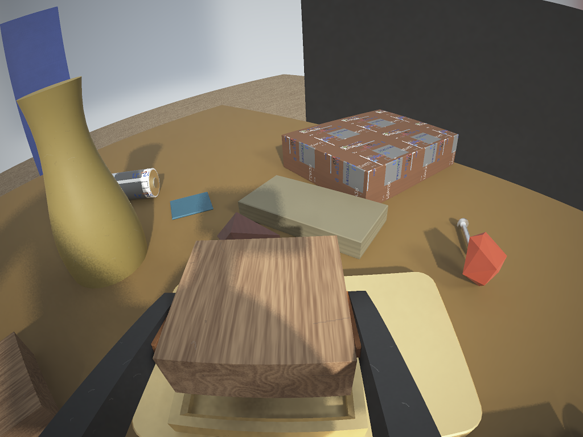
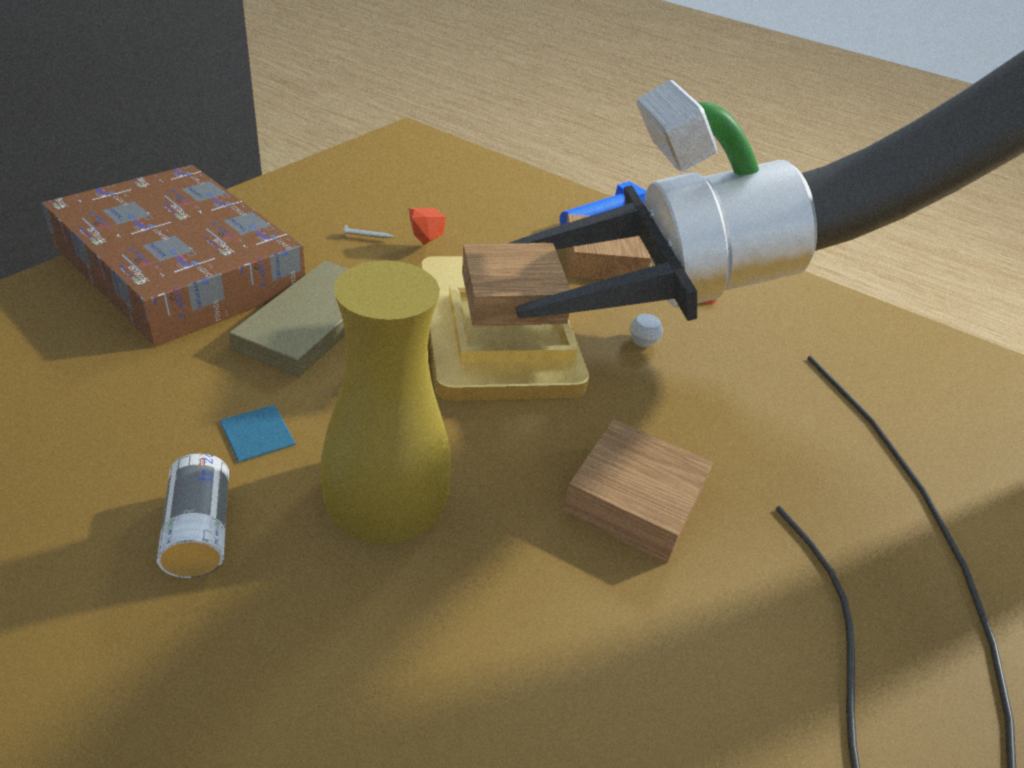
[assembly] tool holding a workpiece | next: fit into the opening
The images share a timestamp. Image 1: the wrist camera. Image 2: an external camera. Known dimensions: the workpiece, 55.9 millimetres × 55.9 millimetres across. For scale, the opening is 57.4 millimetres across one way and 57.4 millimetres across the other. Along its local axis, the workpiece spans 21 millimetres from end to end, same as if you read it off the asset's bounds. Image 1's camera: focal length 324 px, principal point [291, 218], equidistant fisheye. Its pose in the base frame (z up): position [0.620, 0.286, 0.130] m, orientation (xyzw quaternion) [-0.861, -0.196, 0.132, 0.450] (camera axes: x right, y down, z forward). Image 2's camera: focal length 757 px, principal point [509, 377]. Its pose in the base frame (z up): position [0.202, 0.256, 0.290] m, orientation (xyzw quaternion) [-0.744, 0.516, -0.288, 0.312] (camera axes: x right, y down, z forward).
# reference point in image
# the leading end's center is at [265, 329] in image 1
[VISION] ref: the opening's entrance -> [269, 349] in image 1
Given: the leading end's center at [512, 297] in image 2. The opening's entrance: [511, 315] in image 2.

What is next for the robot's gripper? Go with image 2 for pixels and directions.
It's lined up and straight, so slide it straight in.
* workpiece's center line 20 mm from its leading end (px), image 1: [258, 291]
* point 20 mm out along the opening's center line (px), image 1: [263, 319]
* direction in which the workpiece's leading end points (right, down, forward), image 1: [0.06, 0.84, 0.54]
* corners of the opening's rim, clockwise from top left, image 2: [459, 289], [547, 289], [565, 343], [470, 344]
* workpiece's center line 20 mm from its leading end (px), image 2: [515, 269]
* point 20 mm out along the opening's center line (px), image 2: [514, 288]
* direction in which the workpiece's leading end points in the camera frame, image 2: [-0.08, 0.76, 0.65]
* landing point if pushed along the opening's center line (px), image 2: [510, 315]
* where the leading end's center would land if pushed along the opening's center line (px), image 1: [269, 348]
